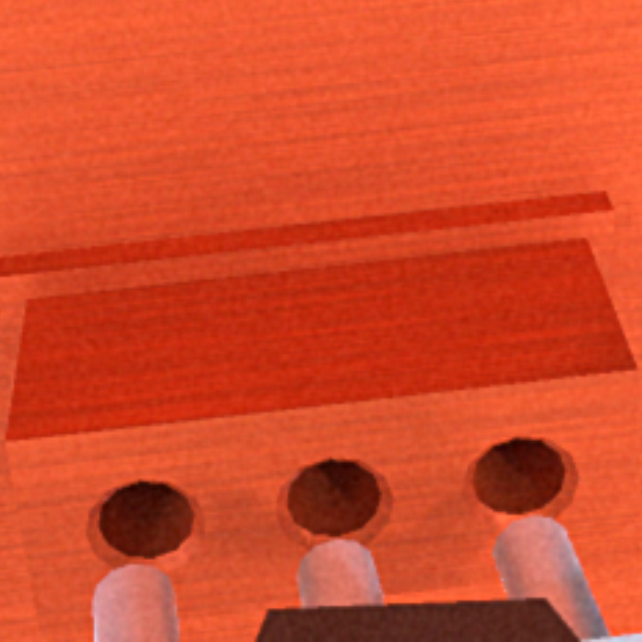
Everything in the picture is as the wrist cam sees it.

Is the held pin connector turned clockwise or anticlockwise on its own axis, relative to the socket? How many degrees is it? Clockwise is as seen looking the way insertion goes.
Clockwise, 4°
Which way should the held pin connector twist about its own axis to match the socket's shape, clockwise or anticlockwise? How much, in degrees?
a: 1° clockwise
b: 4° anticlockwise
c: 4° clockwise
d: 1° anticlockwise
b
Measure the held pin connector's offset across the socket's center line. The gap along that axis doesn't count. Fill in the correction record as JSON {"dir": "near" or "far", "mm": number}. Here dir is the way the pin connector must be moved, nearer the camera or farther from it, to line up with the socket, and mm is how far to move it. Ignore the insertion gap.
{"dir": "far", "mm": 1}
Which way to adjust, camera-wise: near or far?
Far.
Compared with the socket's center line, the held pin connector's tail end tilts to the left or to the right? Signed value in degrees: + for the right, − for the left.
5
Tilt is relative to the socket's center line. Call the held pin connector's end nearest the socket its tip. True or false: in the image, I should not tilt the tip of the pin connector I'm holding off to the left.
True
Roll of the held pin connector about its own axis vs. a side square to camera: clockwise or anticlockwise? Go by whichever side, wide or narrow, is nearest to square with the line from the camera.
Clockwise
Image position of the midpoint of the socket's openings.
(334, 506)
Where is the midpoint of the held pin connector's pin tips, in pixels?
(335, 572)
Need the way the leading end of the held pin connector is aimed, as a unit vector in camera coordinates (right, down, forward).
[-0.18, -0.36, 0.92]
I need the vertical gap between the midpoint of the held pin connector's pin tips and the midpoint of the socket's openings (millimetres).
7 mm
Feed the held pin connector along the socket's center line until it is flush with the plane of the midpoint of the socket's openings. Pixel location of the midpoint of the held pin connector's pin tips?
(327, 493)
